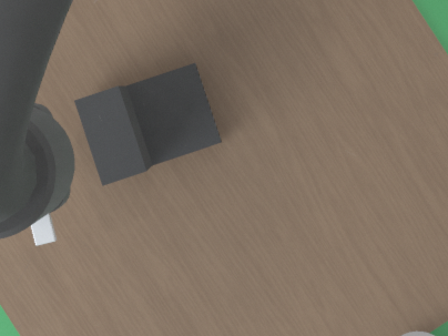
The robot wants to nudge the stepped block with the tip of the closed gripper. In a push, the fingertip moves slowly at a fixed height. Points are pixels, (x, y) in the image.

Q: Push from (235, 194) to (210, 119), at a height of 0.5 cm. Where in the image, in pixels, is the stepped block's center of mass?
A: (130, 128)

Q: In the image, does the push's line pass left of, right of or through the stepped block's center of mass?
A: Right of it

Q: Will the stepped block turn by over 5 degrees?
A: Yes
